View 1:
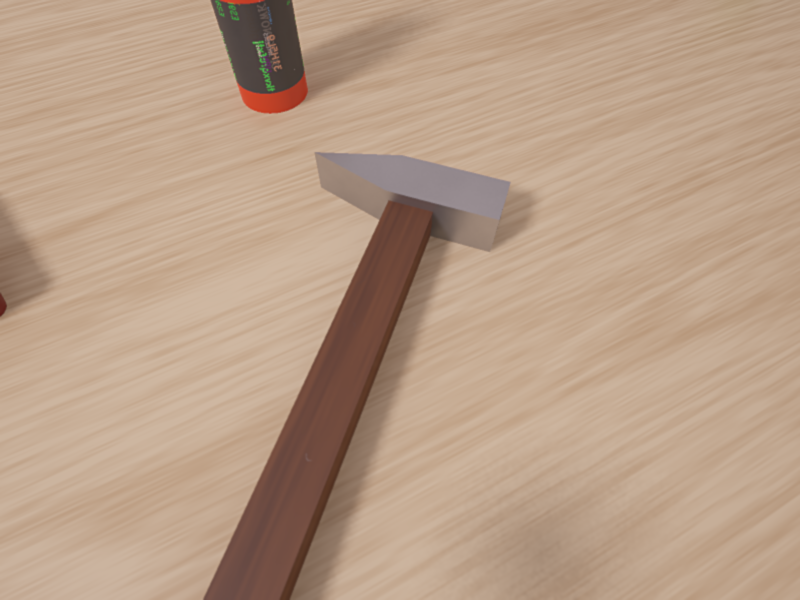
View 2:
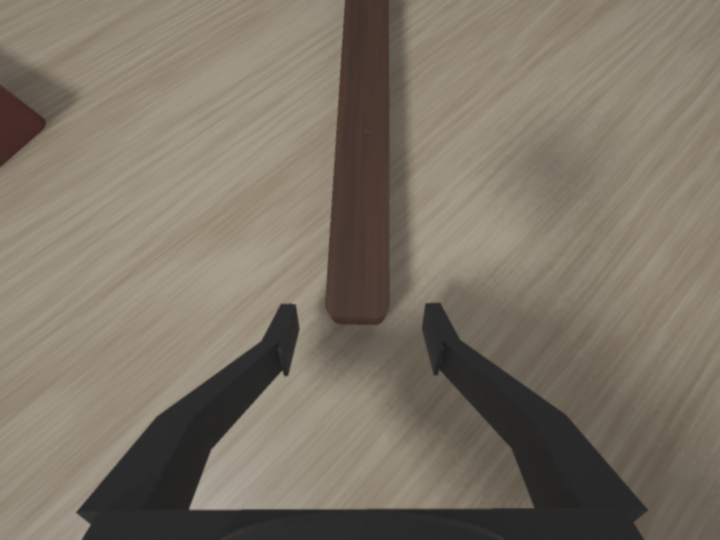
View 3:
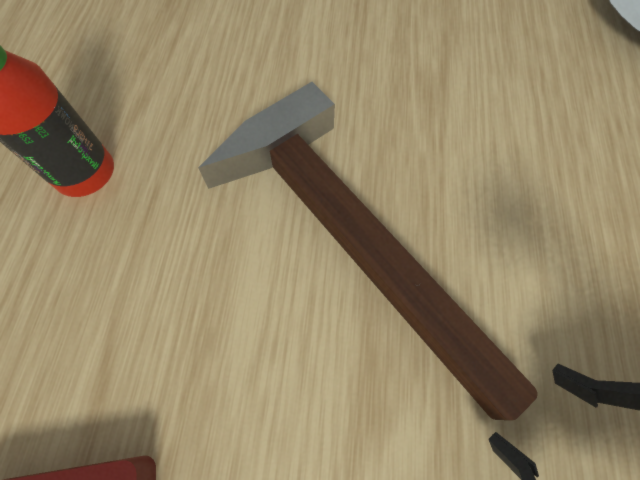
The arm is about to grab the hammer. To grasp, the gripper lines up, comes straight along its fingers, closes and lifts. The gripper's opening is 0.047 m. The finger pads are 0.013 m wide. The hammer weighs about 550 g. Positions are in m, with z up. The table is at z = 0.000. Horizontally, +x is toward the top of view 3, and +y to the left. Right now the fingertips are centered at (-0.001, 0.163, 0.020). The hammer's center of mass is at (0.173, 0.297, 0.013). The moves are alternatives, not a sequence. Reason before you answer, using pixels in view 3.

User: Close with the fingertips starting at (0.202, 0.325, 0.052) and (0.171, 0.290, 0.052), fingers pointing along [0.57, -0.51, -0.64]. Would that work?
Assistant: Open fingertips: (243, 76) and (295, 113)
Their height above the table: 0.052 m
Way in: clear.
Between the pads: nothing. They close 0.026 m to the side of it.
Answer: No

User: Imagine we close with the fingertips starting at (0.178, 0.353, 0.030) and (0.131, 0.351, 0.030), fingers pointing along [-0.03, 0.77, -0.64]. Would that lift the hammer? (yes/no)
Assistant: Open fingertips: (207, 127) and (202, 185)
Their height above the table: 0.030 m
Way in: clear.
The fingers overlap it by 0.003 m from their tips.
They meet a corner or a slope.
That's too steep for friction to hold.
Answer: no

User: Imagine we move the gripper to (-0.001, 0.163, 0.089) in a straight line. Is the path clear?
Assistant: Path of the gripper's tip: (526, 406) to (612, 403)
Height above the table: 0.020 m to 0.089 m
Nothing is in the way.
Answer: Yes
